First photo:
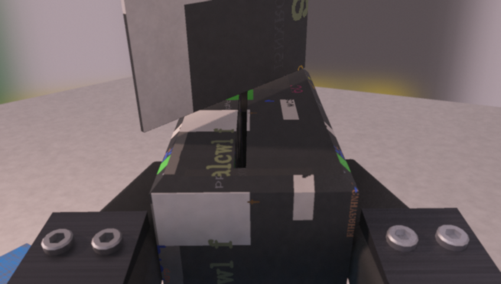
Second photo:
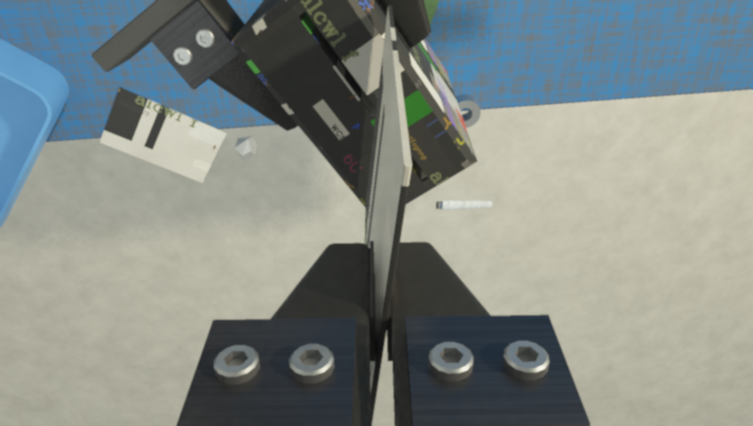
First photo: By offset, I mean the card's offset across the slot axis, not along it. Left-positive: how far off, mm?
0.9 mm

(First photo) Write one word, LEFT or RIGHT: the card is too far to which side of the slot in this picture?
LEFT

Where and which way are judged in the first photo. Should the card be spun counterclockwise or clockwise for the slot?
Counterclockwise

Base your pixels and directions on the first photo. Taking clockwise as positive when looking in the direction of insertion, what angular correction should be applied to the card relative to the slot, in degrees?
-41°

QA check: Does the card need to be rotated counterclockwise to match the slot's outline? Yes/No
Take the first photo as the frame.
Yes

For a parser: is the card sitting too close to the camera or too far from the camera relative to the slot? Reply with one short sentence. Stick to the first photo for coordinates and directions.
It is too far from the camera.

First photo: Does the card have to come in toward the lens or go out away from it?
in

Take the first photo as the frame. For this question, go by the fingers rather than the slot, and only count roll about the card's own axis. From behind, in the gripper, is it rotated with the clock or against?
with
